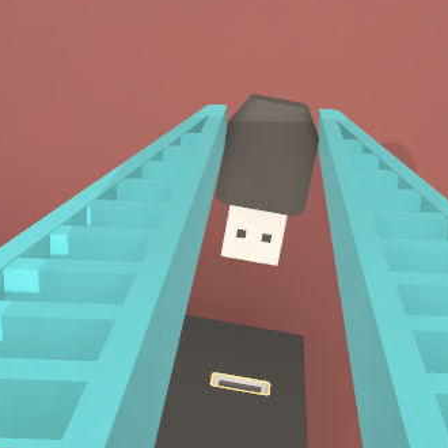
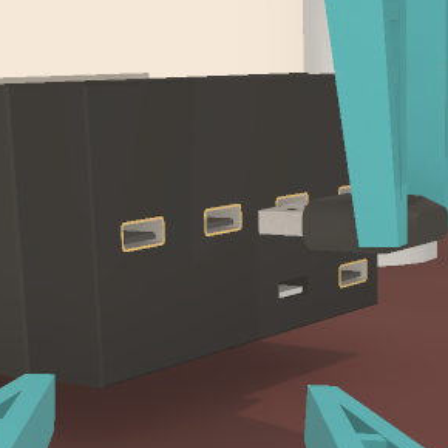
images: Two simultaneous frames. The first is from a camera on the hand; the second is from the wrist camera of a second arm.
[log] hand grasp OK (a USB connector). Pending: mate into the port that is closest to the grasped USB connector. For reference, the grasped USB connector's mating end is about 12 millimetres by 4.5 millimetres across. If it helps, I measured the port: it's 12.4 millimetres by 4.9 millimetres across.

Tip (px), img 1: (249, 257)
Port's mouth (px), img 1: (240, 383)
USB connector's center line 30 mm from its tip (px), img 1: (275, 120)
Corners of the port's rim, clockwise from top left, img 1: (214, 373), (268, 382), (267, 394), (212, 384)
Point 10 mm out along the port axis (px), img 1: (248, 343)
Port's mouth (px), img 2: (143, 234)
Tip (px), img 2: (276, 218)
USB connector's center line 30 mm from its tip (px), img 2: (412, 224)
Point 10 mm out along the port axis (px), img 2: (180, 236)
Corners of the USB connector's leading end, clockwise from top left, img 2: (257, 210), (293, 203), (293, 225), (258, 234)
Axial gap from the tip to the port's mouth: 0.0314 m
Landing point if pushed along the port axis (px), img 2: (153, 212)
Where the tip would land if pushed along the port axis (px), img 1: (223, 390)

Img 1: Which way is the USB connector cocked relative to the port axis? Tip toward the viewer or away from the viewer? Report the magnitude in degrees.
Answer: 0 degrees

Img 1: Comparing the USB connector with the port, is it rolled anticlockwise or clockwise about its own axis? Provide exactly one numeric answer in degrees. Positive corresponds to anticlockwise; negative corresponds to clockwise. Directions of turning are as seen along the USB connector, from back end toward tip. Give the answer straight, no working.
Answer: +1

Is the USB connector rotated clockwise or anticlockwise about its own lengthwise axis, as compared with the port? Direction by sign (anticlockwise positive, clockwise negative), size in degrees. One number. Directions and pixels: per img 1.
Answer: +1

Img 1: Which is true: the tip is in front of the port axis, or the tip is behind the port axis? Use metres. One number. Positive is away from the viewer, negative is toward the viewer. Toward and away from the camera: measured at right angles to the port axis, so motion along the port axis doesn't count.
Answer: -0.0042

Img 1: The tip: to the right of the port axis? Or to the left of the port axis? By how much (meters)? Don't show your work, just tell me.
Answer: Left, 0.0033 m

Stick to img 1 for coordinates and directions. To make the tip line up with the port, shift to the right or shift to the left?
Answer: Right
